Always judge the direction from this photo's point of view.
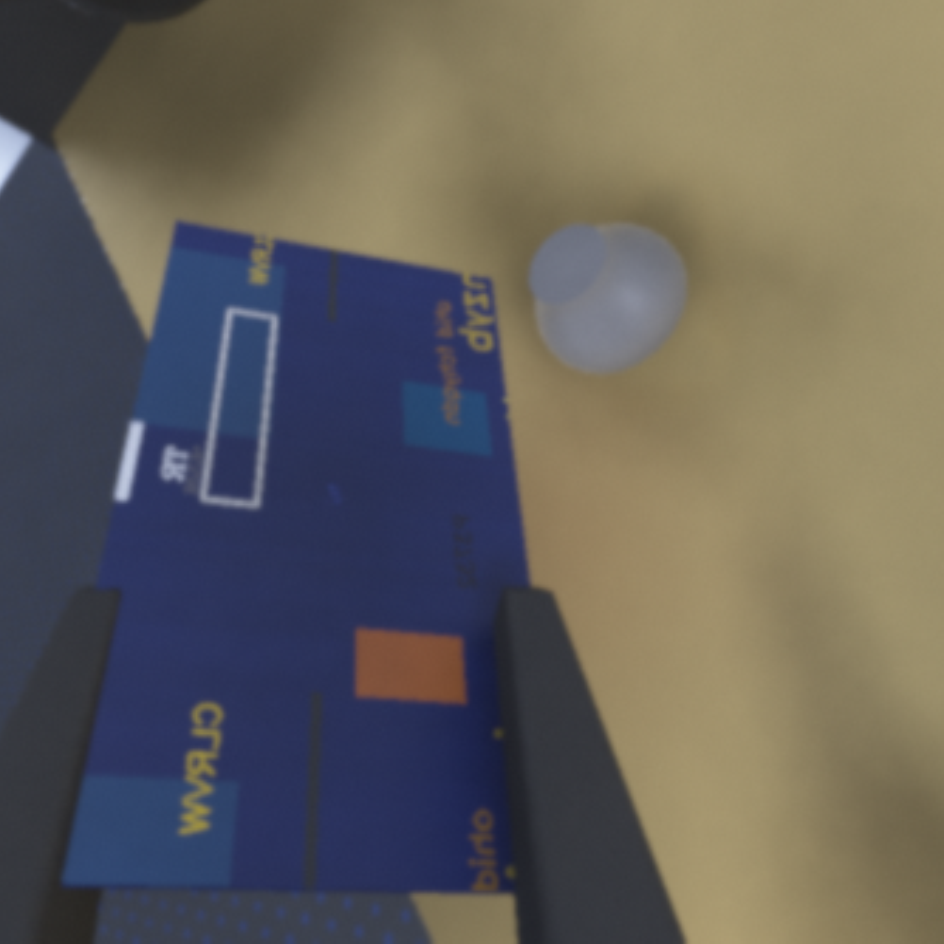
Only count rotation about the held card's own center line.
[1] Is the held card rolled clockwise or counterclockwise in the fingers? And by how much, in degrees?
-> 16 deg clockwise
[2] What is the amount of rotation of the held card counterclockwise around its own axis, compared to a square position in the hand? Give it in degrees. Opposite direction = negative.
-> -16
